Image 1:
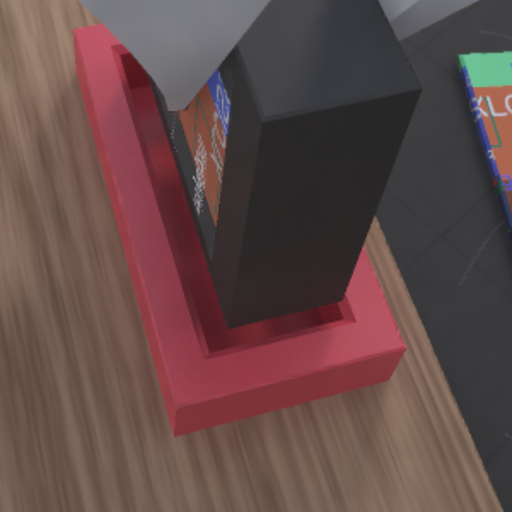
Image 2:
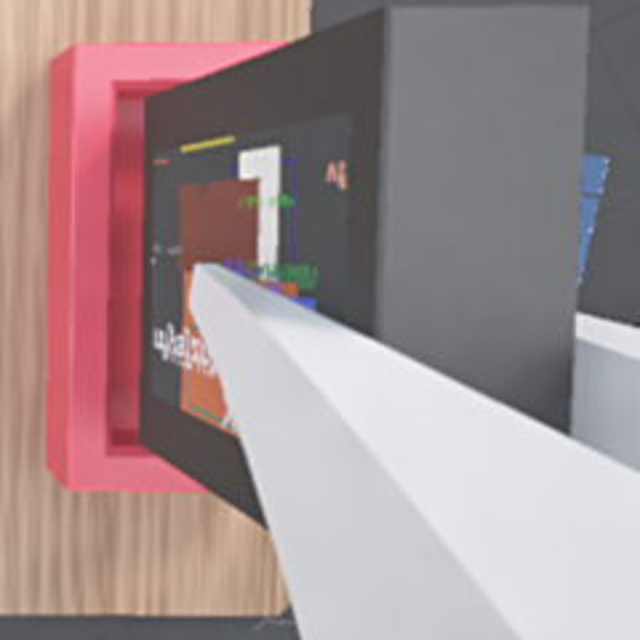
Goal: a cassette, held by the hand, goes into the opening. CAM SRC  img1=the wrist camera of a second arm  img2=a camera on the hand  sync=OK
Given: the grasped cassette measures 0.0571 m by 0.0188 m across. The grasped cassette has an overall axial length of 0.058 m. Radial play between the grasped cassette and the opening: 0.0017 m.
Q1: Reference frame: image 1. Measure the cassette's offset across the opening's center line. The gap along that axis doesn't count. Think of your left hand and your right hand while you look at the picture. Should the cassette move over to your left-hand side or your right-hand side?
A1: It should move over to the left-hand side.
